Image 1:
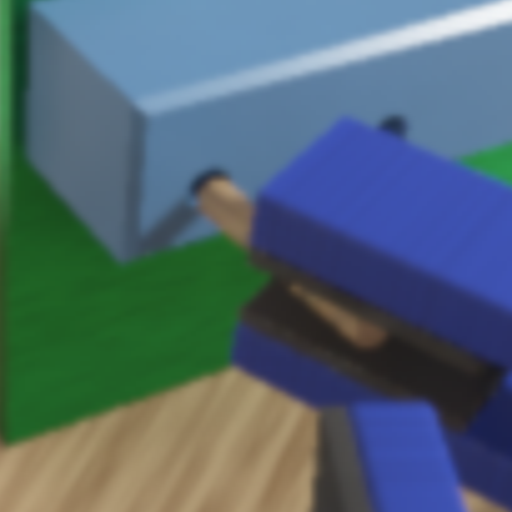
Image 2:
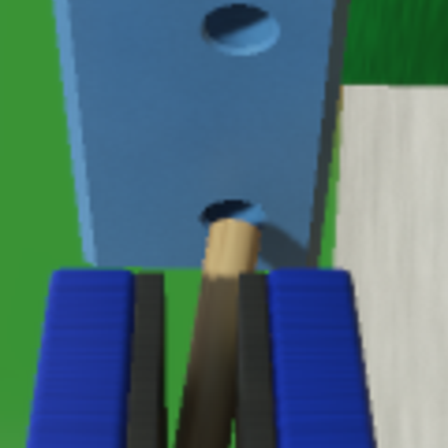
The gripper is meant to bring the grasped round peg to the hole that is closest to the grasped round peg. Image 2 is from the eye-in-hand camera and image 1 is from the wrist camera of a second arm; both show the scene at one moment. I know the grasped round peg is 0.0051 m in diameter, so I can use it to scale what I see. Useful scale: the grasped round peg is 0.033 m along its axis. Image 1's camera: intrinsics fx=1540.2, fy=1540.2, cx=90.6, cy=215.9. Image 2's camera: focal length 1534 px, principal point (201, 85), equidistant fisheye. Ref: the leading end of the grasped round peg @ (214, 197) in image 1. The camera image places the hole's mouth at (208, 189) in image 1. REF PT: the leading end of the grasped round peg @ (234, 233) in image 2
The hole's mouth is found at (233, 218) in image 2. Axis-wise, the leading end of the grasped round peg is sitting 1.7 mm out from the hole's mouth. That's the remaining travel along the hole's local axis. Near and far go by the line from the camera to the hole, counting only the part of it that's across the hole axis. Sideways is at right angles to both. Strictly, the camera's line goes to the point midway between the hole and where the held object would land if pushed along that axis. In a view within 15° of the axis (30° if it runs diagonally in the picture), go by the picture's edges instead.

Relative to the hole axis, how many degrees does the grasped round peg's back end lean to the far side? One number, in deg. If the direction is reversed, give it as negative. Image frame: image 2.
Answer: 0.2
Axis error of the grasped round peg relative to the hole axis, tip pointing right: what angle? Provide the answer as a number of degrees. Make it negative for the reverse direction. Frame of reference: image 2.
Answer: 6.0
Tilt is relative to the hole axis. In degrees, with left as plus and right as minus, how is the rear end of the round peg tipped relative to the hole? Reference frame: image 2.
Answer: +6.0°
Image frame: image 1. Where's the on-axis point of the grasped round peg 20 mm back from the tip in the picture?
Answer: (304, 270)
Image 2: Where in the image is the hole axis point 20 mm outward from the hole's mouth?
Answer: (228, 397)
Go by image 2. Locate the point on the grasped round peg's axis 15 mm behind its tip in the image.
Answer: (214, 365)
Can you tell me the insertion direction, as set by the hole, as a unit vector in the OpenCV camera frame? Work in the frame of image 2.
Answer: [0.03, -0.79, 0.61]
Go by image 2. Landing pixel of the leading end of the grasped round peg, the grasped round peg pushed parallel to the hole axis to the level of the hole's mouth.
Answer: (235, 219)
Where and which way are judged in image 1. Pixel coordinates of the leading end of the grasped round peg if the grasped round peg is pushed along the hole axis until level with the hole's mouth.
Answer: (207, 190)
